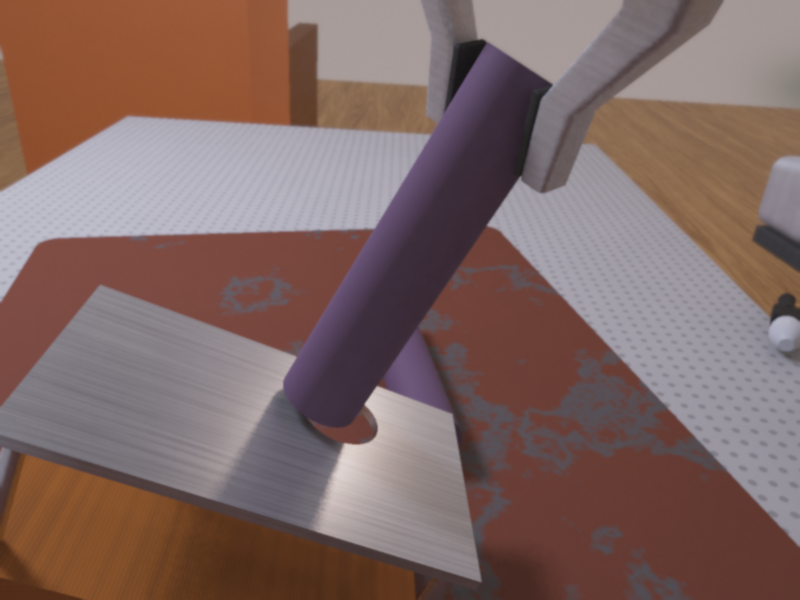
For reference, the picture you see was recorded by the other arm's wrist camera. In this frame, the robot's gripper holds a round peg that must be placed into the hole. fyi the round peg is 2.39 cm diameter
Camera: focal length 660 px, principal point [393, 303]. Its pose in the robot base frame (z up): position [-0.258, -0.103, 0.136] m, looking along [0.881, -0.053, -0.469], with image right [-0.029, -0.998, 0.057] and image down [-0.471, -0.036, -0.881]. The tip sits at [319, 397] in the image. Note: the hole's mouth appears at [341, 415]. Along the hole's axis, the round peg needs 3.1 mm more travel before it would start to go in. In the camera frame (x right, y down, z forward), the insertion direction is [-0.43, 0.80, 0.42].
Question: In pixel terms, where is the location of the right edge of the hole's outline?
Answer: [377, 433]
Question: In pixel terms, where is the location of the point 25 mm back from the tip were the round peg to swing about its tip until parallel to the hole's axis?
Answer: [354, 330]
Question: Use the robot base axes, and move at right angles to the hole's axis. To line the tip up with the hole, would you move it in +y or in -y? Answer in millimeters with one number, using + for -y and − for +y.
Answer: 7.5
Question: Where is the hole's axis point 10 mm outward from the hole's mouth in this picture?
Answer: [354, 390]
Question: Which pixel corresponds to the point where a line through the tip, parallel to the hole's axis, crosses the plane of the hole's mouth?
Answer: [316, 405]
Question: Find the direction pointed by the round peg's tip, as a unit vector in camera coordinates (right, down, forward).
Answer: [-0.51, 0.77, 0.38]
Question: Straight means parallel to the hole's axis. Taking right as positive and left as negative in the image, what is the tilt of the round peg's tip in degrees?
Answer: -5°
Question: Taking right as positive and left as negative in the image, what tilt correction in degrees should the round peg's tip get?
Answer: 5°
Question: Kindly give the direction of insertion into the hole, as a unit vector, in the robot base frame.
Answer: [0.00, 0.37, -0.93]
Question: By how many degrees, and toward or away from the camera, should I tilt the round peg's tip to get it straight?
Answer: 2 degrees, away from the camera.
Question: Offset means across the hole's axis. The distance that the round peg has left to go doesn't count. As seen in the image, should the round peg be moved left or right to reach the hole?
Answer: Right
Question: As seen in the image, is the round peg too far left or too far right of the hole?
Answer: Too far left
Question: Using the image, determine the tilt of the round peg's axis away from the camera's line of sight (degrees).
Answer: 57
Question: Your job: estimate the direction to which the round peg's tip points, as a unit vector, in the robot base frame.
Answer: [-0.01, 0.46, -0.89]
